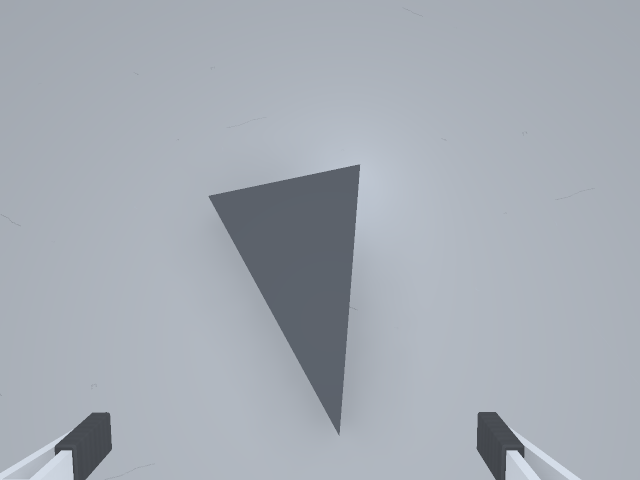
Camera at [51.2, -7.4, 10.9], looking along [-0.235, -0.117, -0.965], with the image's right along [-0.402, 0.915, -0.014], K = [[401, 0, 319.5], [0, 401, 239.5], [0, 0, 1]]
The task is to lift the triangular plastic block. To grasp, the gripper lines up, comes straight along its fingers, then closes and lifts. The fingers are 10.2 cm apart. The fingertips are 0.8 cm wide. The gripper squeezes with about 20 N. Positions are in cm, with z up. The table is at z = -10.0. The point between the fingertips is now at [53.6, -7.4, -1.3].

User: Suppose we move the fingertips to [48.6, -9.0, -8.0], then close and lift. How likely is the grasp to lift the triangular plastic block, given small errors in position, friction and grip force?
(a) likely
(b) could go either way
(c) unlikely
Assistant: b

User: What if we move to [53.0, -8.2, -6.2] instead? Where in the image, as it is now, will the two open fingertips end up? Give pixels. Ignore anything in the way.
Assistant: [164, 382] and [416, 382]

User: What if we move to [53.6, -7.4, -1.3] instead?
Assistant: [111, 431] and [476, 431]
